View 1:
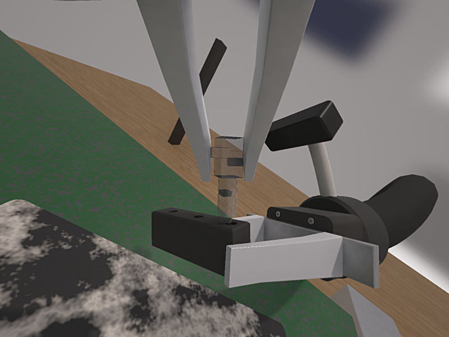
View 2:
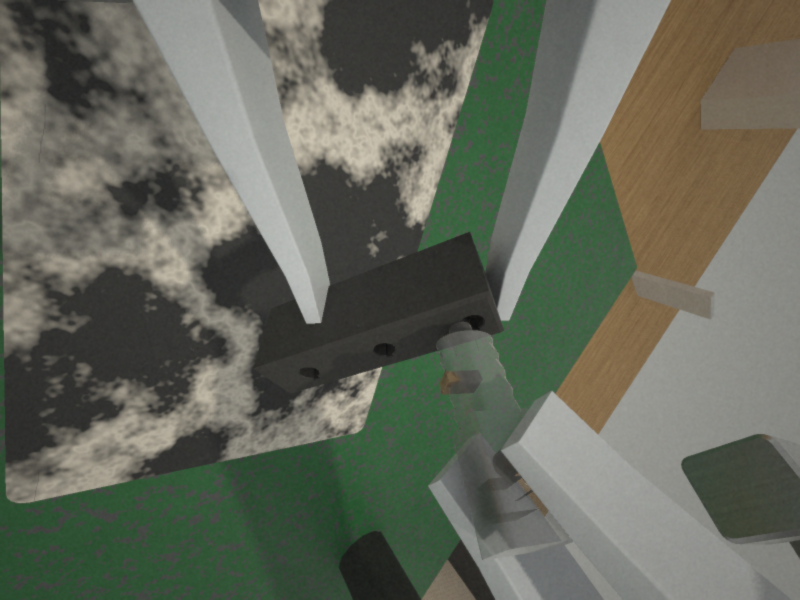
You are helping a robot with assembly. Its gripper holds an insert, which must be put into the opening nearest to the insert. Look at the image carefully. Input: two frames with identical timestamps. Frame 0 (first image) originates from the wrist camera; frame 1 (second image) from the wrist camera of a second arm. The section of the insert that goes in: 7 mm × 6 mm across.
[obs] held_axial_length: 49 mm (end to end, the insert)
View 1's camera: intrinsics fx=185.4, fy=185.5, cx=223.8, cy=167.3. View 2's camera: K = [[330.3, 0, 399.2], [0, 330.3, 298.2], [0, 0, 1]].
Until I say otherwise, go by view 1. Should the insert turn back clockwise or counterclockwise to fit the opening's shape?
counterclockwise
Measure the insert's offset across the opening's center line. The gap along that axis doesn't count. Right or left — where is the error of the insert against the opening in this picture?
Left
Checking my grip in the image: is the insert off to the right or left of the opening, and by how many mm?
Left, 3 mm
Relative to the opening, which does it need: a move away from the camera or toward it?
toward
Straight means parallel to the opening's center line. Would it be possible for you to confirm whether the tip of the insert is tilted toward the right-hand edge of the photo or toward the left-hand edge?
It is tilted toward the left-hand edge.
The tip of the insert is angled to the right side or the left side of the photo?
It is angled to the left side.
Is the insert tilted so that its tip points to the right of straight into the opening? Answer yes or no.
no
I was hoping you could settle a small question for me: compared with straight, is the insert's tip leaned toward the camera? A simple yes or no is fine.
No
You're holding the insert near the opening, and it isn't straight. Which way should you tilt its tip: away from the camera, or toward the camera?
toward
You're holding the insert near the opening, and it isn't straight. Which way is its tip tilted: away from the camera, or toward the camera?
away
